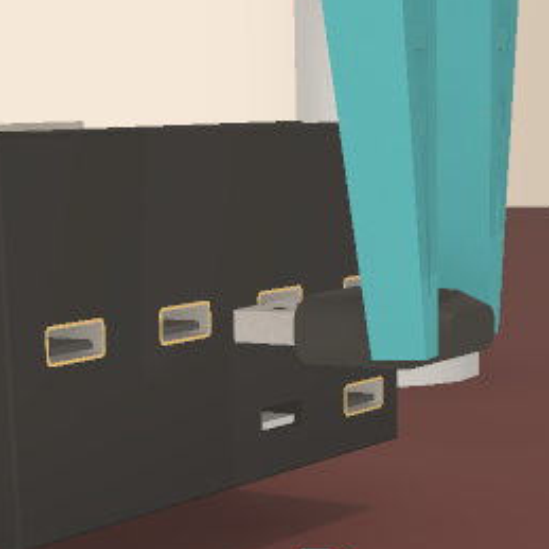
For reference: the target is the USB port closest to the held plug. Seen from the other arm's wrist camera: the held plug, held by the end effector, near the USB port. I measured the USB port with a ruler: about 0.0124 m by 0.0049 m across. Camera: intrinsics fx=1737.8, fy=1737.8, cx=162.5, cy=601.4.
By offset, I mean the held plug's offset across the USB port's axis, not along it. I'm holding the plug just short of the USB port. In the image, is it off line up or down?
up

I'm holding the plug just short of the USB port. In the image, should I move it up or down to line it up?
down

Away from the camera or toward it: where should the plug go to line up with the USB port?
Toward it

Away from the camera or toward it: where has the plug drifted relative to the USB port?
Away from it
